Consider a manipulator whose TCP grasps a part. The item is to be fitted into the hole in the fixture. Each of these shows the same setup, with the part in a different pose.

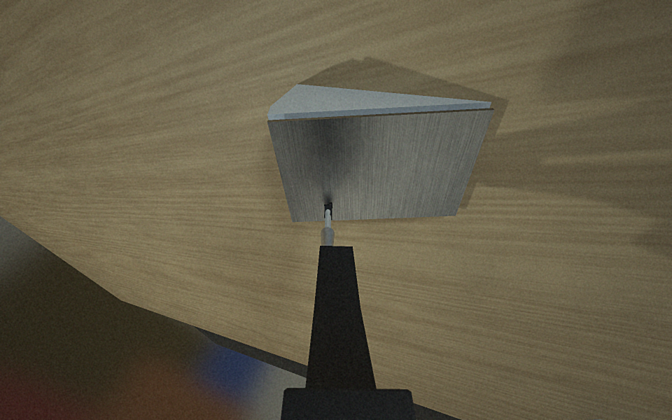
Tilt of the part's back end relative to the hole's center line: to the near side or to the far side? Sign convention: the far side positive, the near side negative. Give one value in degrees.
0
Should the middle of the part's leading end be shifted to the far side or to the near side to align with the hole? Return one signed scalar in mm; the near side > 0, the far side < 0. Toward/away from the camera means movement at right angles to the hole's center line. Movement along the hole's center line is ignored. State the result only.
0
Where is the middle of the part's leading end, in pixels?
(328,206)
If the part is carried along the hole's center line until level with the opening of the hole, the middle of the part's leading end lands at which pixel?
(328,205)

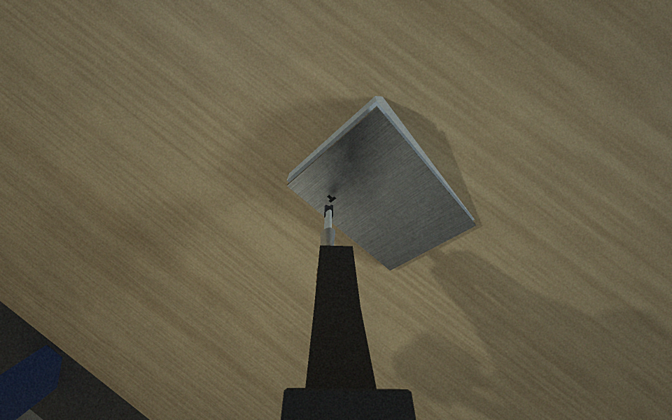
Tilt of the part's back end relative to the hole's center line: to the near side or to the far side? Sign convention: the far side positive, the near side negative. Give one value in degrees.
7
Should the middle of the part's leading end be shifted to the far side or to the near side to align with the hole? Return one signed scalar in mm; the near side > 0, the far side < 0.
1
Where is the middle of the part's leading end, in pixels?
(328,206)
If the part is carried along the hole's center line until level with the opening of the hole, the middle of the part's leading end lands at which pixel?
(329,199)
